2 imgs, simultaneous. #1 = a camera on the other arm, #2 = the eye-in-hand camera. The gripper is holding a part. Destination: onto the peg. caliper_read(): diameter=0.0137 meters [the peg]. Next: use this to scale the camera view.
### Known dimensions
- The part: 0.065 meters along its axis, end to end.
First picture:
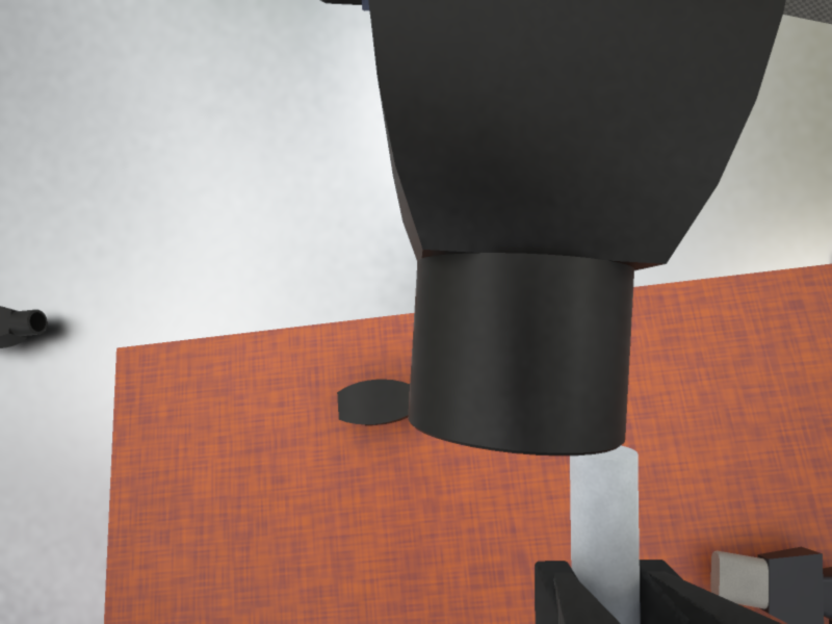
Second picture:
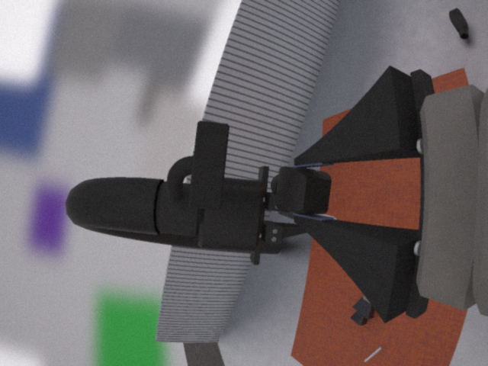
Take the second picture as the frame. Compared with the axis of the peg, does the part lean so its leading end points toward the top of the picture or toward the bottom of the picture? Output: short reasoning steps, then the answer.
Leading end at [281, 185]
50 mm back along its center line: [307, 191]
If it were straight, that would be at [307, 186]
The difference has a component of 5.6 px toward the bottom of the picture
At about 1.6 px/mm, that's 5.6 / 1.6 = 3.5 mm
Its rear end leans asin(3.5 / 50) = 4° that way, so its leading end points toward the top of the picture
Answer: up

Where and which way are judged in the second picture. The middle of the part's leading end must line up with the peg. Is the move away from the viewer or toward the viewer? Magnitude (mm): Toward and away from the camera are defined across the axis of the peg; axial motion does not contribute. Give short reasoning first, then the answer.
The second picture: leading end at [281, 185], peg at [331, 223]
The first picture: leading end at [512, 427], peg at [603, 450]
Let g be the gap along the axis, d the offset away from the second picture's camera, and s the offset downward in the second picture
s ≈ -23.9 mm
In the second picture it looks -47.4 mm out along the axis: 0.53 g + 0.85 d + 0.08 s = -47.4
In the first picture it looks 1.4 mm out along the axis: 0.97 g + 0.24 d + 0.06 s = 1.4
Solving: g = 19.1 mm, d = -65.4 mm
Answer: away, 65.4 mm
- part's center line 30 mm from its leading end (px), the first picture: [530, 101]
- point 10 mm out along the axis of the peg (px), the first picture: [602, 404]
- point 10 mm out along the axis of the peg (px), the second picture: [336, 224]
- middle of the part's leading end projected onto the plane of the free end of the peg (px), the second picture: [274, 185]
